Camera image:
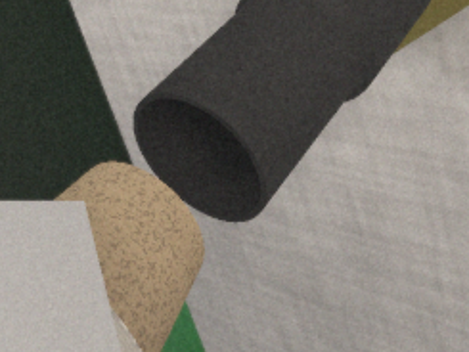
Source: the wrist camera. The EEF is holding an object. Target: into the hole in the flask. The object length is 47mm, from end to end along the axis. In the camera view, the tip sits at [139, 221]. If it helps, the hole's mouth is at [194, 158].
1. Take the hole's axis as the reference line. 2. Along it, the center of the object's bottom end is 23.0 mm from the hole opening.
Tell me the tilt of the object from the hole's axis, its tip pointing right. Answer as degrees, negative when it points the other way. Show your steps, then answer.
Tip at [139, 221]
10 mm back along its center line: [112, 256]
If it were straight, that would be at [107, 257]
The difference has a component of 3.3 px right
At about 5.83 px/mm, that's 3.3 / 5.83 = 0.6 mm
Its tail end leans asin(0.6 / 10) = 3° that way, so its tip points left
Answer: -3
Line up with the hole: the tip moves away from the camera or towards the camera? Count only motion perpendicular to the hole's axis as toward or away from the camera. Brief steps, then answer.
Tip at [139, 221], hole at [194, 158]
Gap along the axis ≈ 23.0 mm
Pushed straight in, it lands at [203, 151]
Its miss has a component of 11.1 px towards the camera
Scale that way ≈ 2.67 px/mm
Offset = 11.1 / 2.67 = 4.2 mm
Answer: Away
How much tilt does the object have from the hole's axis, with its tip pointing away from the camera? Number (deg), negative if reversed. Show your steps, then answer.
Tip at [139, 221]
10 mm back along its center line: [112, 256]
If it were straight, that would be at [107, 257]
The difference has a component of 3.7 px towards the camera
At about 2.27 px/mm, that's 3.7 / 2.27 = 1.6 mm
Its tail end leans asin(1.6 / 10) = 9° that way, so its tip points away from the camera
Answer: 9
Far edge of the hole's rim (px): [169, 185]
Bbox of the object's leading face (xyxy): [82, 162, 204, 280]
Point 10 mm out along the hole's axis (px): [168, 186]
